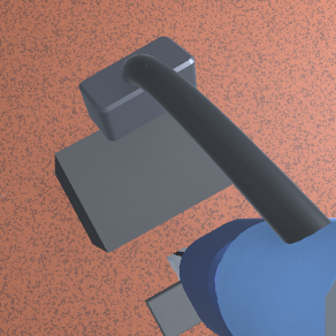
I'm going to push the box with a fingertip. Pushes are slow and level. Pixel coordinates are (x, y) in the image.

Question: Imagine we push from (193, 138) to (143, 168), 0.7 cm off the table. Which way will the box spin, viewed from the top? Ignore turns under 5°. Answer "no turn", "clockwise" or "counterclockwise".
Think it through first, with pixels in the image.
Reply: In the image, it goes mostly left.
The center of mass is at (130, 177). Projected to the push's height, it's at (120, 183).
The push's line passes through the center of mass.
Pushing left, through the center of mass, slides it with almost no turn.
Answer: no turn
